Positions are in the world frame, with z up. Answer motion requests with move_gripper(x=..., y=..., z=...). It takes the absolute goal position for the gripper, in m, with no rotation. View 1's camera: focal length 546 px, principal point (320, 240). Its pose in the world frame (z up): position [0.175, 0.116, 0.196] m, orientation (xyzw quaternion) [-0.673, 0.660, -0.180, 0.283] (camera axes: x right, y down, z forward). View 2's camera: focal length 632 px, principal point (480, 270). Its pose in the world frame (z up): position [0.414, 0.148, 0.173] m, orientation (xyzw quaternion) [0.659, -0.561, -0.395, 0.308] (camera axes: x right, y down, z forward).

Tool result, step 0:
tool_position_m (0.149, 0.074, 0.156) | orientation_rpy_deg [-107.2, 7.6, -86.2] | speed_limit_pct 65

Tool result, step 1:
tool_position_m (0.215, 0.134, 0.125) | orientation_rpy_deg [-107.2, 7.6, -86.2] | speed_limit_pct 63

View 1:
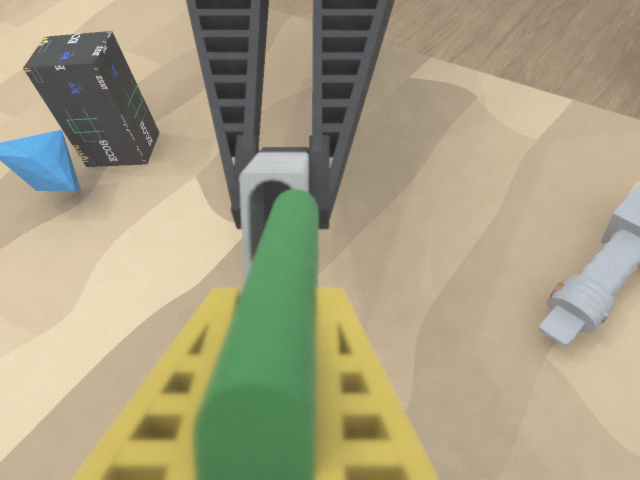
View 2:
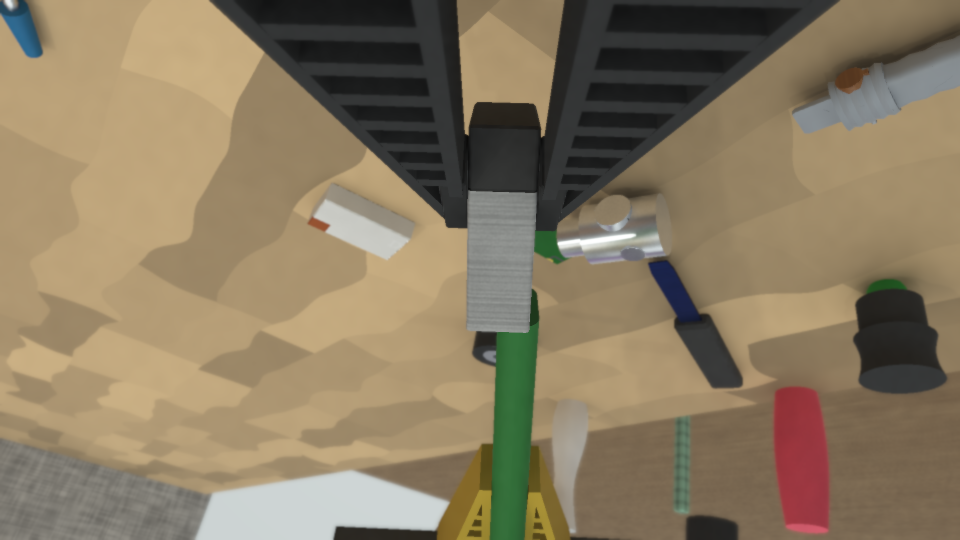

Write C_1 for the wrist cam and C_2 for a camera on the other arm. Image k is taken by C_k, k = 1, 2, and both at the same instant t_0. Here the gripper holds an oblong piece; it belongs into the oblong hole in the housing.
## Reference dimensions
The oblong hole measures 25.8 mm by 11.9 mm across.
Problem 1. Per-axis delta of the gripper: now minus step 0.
(0.066, 0.060, -0.031)
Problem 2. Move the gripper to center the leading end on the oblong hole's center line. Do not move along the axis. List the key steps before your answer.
Now at (0.215, 0.134, 0.125)
Move by (0.001, 0.005, 0.002)
x: 0.215 + 0.001 = 0.216
y: 0.134 + 0.005 = 0.139
z: 0.125 + 0.002 = 0.127
Answer: move_gripper(x=0.216, y=0.139, z=0.127)
